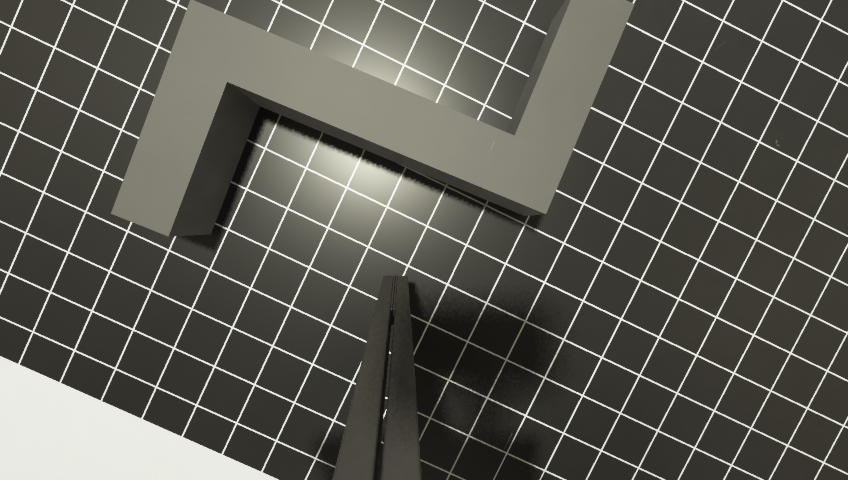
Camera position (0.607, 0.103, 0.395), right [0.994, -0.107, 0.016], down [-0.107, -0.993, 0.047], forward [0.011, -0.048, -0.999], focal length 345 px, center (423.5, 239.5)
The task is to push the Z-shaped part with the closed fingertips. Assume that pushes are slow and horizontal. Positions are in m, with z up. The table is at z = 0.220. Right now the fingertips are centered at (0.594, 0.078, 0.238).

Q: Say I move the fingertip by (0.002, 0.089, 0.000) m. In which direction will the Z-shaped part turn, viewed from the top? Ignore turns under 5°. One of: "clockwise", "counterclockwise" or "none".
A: counterclockwise

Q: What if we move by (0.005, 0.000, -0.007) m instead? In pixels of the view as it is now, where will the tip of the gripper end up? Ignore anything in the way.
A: (407, 278)

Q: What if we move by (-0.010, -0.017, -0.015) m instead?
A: (381, 312)

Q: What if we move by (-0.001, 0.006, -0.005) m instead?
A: (394, 267)
